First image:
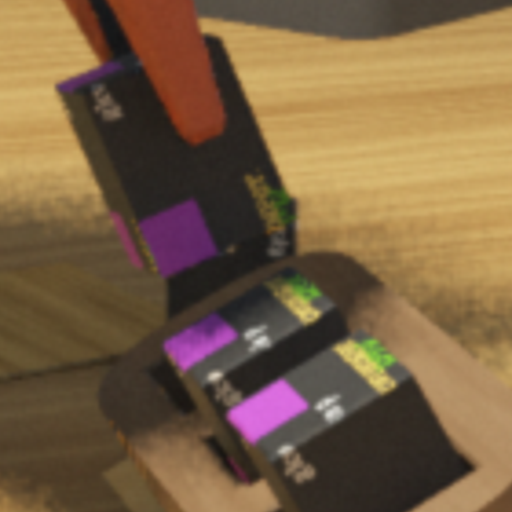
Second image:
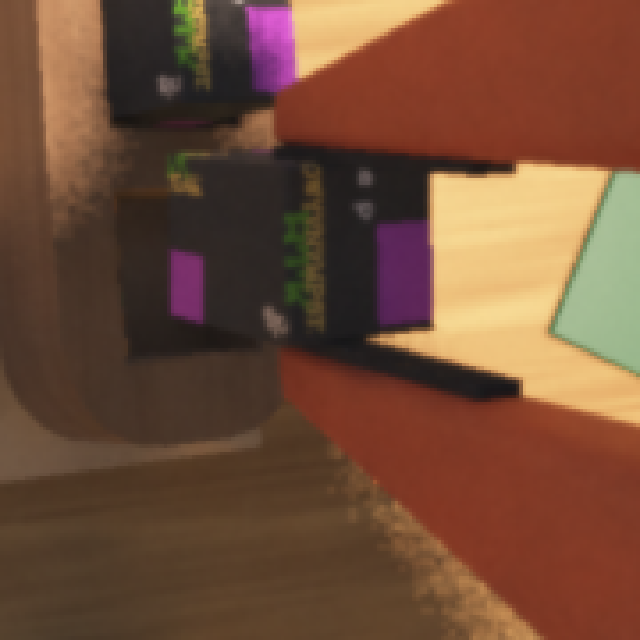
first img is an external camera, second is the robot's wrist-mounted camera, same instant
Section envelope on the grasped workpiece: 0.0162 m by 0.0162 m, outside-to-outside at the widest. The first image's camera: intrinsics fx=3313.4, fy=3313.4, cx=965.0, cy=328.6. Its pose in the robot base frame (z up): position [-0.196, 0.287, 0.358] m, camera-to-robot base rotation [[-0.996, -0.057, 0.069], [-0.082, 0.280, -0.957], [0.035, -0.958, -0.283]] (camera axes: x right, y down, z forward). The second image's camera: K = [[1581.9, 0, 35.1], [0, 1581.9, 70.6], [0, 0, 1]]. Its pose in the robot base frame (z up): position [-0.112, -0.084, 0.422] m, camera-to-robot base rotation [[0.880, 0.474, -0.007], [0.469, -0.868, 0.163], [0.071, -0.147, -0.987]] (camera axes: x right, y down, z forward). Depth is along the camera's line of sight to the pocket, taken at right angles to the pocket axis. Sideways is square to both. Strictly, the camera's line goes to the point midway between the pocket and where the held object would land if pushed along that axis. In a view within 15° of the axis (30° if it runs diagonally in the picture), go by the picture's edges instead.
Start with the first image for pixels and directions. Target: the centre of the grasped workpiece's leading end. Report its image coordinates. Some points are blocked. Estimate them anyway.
(215, 243)
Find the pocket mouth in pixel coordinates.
(234, 349)
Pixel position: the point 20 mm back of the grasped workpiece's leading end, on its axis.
(143, 78)
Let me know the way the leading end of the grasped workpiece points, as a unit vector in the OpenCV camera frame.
[0.33, 0.90, 0.28]
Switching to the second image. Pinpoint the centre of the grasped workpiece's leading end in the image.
(236, 228)
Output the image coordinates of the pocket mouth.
(189, 272)
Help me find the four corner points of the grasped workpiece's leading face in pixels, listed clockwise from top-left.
(169, 158), (296, 150), (300, 295), (172, 308)
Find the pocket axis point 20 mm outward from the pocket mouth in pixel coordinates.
(307, 262)
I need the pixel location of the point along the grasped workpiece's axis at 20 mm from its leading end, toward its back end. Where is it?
(349, 248)
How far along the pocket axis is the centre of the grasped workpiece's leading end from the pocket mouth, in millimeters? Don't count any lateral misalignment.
13.5 mm
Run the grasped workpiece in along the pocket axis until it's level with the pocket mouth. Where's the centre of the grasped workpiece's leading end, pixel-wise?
(160, 237)
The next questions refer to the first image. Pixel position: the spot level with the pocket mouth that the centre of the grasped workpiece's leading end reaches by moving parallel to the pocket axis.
(272, 341)
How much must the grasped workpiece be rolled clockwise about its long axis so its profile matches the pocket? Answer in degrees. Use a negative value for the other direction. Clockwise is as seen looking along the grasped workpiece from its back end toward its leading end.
2
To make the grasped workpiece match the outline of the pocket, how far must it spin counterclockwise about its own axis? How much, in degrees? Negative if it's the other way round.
-2
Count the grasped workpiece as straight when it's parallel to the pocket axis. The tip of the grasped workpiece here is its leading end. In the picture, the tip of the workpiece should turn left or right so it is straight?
right
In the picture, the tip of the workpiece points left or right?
left
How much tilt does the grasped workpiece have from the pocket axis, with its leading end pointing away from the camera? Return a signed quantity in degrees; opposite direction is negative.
-10
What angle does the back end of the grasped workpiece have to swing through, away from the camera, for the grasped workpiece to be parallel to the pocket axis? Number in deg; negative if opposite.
-10
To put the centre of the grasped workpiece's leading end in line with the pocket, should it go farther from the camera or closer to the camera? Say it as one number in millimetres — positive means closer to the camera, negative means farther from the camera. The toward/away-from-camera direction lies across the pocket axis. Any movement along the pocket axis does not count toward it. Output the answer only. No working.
-3.7
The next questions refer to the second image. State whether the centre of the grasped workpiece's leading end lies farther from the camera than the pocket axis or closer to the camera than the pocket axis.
closer
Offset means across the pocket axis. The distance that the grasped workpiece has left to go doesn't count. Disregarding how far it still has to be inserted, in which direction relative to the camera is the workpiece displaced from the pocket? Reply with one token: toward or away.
toward
